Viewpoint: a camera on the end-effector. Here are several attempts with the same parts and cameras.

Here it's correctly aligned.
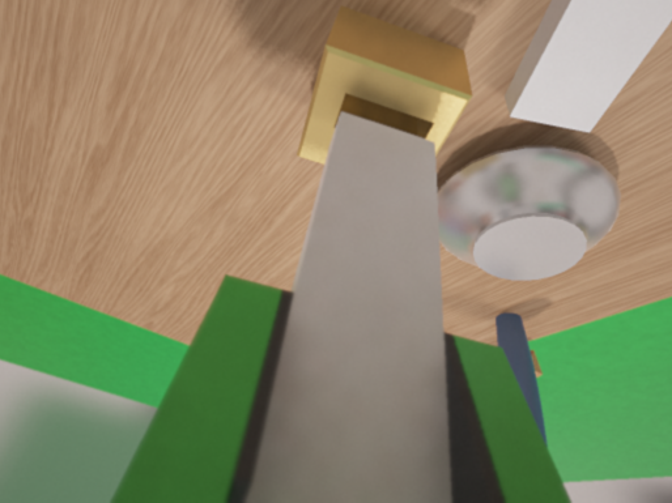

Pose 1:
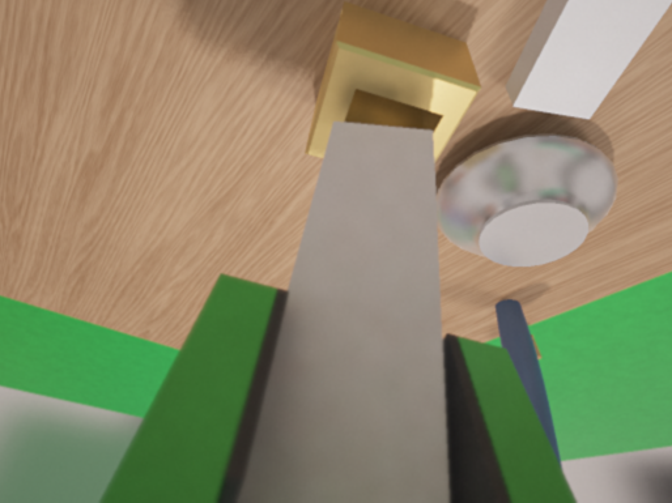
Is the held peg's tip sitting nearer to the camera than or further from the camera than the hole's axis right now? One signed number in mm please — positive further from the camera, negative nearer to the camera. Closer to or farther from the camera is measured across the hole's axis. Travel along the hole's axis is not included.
1

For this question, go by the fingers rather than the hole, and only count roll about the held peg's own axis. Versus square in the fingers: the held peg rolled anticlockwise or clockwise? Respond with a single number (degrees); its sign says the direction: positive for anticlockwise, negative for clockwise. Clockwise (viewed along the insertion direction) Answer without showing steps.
15.5

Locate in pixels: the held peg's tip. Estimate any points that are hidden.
(381, 144)

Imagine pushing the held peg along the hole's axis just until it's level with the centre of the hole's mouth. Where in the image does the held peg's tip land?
(381, 121)
